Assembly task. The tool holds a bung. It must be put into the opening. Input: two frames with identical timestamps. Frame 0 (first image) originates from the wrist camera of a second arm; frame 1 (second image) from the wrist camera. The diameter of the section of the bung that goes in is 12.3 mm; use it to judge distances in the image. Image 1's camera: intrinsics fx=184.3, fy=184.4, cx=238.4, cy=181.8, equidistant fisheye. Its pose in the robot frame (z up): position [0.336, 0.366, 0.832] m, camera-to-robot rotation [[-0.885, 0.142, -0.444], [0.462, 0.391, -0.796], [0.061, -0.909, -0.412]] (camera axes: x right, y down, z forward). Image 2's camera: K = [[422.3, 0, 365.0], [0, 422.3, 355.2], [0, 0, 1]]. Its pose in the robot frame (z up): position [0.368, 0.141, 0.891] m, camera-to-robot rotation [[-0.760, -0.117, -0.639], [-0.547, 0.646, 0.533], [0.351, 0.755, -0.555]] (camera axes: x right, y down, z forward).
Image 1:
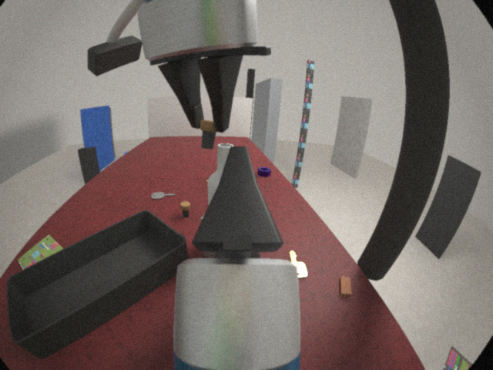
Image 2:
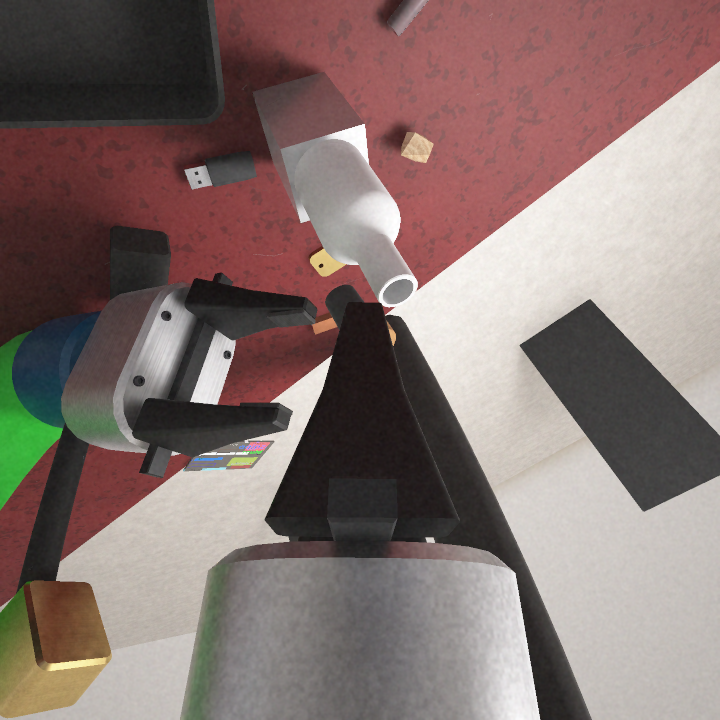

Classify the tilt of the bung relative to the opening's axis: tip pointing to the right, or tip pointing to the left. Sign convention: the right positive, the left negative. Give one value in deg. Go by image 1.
-6.0

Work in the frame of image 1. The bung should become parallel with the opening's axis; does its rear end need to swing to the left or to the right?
left

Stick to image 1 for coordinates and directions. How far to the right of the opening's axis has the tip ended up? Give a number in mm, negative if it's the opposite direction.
-17

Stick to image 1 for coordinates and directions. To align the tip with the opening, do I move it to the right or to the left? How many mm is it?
right, 17 mm

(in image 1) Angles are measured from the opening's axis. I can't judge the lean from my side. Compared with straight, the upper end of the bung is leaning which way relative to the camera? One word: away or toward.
away

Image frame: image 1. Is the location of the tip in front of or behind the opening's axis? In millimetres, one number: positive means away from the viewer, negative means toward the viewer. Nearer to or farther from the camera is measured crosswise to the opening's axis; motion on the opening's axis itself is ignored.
-16

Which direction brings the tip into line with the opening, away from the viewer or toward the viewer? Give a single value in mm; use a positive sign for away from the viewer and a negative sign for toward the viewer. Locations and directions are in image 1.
16
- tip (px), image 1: [207, 147]
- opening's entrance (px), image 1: [225, 145]
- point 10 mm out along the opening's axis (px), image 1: [226, 135]
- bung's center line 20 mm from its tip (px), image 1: [210, 126]
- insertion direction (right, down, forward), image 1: [-0.06, 0.91, 0.41]
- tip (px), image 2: [340, 297]
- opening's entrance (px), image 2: [398, 292]
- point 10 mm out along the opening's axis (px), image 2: [409, 310]
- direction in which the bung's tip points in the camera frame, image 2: [-0.46, -0.74, 0.49]
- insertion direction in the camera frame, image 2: [-0.35, -0.75, 0.55]
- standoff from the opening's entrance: 1 mm
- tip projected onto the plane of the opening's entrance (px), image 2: [339, 295]
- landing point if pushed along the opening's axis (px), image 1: [207, 148]

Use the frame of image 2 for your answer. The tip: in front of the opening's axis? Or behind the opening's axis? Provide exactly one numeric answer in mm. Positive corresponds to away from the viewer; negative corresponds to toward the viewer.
-13

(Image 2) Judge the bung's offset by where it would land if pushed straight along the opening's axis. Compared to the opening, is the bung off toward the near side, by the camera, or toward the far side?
Toward the near side, 13 mm.
